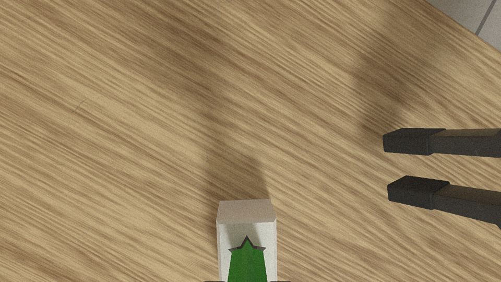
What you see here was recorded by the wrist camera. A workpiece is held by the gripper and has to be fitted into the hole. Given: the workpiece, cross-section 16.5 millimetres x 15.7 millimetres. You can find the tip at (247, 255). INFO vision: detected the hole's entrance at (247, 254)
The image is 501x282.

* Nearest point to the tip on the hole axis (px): (247, 255)
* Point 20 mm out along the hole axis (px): (248, 275)
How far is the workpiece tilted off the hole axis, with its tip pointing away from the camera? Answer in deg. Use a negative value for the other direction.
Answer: 8.9
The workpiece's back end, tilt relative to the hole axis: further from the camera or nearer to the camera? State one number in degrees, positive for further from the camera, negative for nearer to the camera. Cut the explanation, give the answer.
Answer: -8.9
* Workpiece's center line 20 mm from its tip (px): (247, 270)
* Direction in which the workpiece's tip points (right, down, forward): [0.00, 0.00, 1.00]
